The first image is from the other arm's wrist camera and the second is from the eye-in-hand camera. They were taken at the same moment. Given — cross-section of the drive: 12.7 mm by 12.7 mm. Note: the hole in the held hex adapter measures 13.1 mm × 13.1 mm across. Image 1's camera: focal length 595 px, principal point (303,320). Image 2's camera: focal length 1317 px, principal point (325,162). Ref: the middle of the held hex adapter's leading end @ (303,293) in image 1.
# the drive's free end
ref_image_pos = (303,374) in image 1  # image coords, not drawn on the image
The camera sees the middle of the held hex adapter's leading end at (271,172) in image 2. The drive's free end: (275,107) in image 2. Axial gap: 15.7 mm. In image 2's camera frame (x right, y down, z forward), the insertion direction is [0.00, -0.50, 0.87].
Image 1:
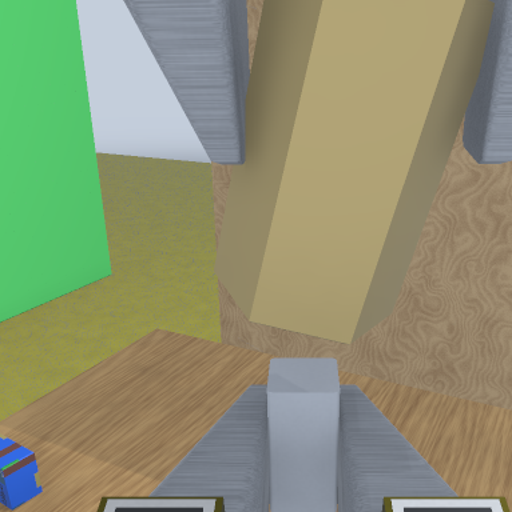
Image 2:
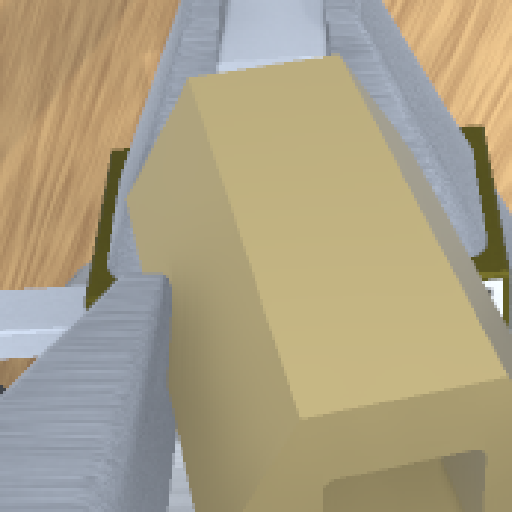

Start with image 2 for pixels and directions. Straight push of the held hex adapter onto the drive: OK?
No. Swing the held hex adapter's tail end 14° left and 4° closer to the camera, pivoting on its leading end. Then slide it straight on.
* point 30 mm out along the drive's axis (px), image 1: (303,211)
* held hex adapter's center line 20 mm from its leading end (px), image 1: (333,183)
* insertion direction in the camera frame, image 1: [0.00, 0.91, 0.41]
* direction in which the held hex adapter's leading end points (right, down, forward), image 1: [-0.24, 0.84, 0.48]
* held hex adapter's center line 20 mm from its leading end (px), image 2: (315,289)
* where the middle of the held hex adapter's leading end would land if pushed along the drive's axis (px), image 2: (275,106)
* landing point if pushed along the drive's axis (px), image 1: (303,373)
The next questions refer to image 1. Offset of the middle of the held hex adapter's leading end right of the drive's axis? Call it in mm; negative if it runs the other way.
0.0
